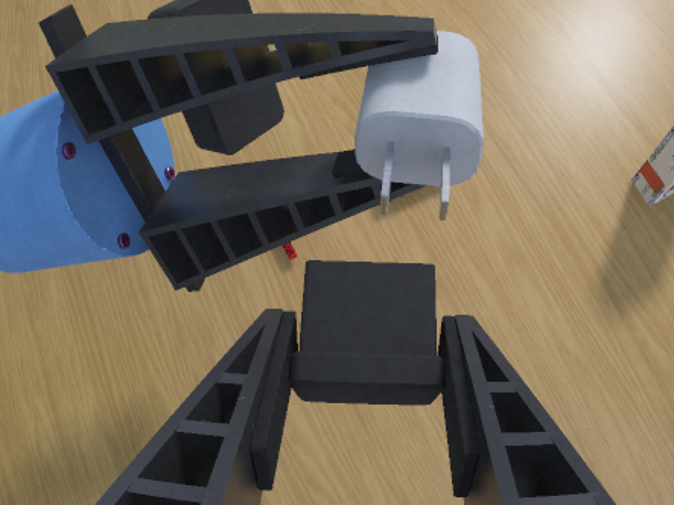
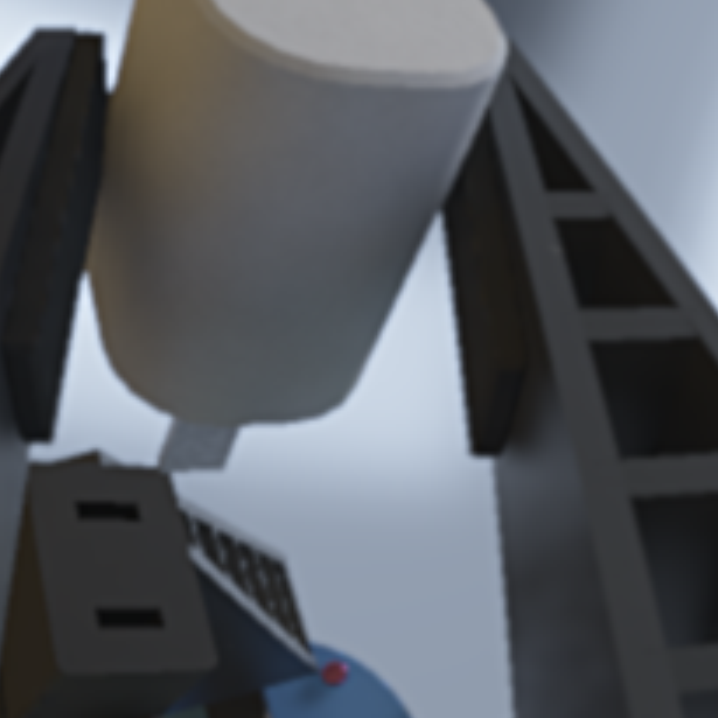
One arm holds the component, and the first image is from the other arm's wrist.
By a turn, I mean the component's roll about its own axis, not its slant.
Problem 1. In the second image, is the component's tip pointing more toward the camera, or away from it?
Away
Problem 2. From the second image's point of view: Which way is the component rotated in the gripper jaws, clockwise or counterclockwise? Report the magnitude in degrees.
Counterclockwise, 16 deg
